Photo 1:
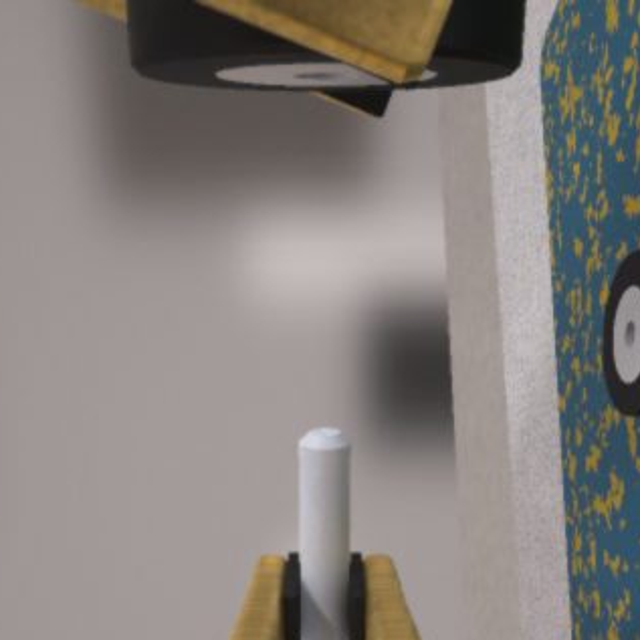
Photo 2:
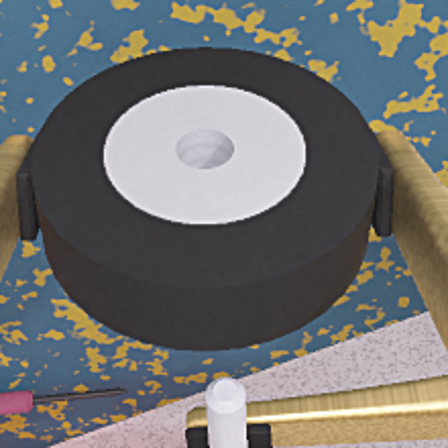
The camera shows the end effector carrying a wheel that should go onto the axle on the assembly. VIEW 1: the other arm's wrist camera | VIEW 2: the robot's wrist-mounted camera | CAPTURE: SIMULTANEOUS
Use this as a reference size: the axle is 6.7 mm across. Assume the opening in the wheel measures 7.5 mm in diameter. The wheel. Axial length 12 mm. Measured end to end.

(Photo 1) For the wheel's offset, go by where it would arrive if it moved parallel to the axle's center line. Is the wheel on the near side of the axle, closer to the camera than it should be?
No
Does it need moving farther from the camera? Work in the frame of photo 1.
No.
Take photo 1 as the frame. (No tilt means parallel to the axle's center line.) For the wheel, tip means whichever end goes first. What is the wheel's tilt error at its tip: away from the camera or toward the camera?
The tip is off by 2° away from the camera.
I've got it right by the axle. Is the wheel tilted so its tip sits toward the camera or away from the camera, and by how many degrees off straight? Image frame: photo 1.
Tip away from the camera, 2°
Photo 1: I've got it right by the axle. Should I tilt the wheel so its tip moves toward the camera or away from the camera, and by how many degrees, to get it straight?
Tip toward the camera, 2°
